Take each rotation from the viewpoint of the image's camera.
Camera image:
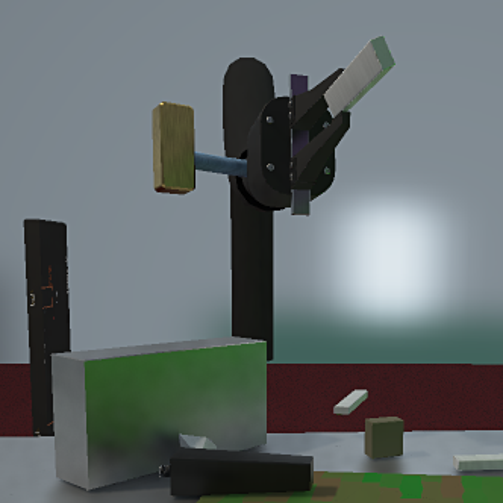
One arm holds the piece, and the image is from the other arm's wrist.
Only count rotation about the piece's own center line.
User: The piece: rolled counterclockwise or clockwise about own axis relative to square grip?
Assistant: Counterclockwise
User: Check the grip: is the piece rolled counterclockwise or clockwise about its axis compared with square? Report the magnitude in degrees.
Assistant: Counterclockwise, 26.3 degrees
